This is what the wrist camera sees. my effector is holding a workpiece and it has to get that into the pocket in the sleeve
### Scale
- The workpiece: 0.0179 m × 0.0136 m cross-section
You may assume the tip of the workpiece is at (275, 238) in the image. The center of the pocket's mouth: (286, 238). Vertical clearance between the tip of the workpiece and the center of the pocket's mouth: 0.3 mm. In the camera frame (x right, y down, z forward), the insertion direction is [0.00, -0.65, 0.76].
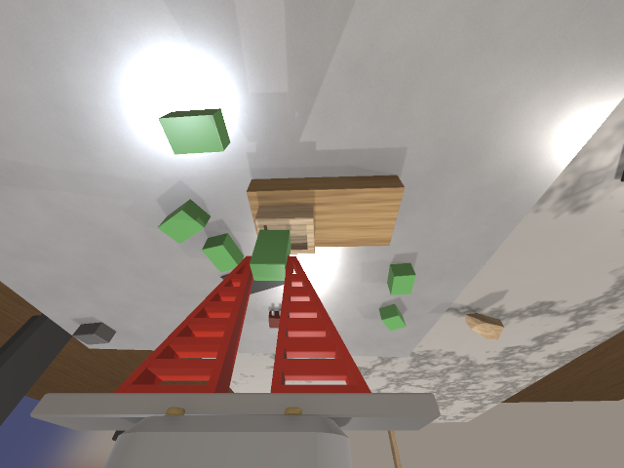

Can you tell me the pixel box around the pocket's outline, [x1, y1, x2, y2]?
[263, 224, 307, 250]

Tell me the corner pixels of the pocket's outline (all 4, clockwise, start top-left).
(263, 225), (306, 224), (307, 249), (268, 250)

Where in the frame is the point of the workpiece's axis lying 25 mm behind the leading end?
(269, 269)

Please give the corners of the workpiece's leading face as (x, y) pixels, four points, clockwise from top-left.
(259, 229), (289, 229), (291, 246), (262, 246)

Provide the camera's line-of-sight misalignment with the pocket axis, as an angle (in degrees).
42°

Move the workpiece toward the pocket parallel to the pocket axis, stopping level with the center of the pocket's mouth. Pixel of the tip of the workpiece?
(276, 237)

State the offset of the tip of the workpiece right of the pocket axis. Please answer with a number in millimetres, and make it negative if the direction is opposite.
-6.5

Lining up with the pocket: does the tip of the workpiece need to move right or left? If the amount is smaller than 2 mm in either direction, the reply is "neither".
right

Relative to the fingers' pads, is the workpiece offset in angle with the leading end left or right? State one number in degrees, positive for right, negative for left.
+1
